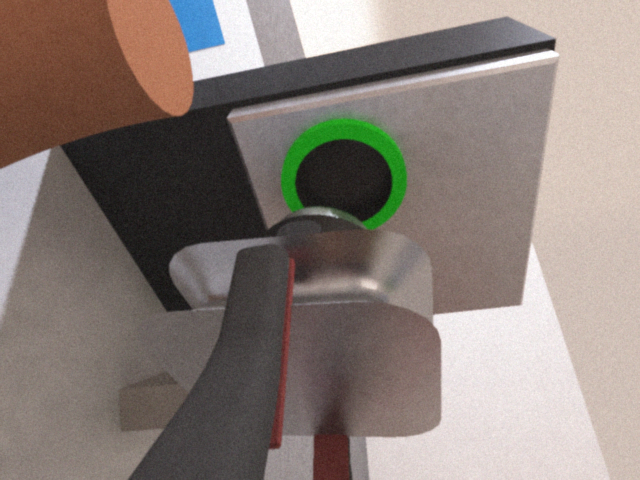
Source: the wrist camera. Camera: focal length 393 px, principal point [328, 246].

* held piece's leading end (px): [322, 244]
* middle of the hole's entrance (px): [343, 185]
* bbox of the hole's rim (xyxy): [295, 138, 392, 225]
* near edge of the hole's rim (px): [346, 138]
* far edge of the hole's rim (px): [341, 225]
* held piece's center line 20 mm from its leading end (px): [315, 299]
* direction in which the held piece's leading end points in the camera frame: [0.09, -0.71, 0.70]
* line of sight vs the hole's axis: 29.0°
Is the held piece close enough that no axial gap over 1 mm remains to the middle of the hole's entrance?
no
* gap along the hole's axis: 23.6 mm
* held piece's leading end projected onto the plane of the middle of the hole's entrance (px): [325, 202]
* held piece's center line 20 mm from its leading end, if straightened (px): [319, 292]
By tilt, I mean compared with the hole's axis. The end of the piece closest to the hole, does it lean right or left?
It leans right.
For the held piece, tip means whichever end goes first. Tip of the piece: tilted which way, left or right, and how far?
3.0° to the right
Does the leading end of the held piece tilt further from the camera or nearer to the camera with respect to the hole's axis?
nearer
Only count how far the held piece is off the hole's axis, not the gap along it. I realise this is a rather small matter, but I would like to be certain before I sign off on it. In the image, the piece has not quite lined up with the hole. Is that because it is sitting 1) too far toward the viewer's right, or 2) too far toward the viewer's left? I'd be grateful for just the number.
2
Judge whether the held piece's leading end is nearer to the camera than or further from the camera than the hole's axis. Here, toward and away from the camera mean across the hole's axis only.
further
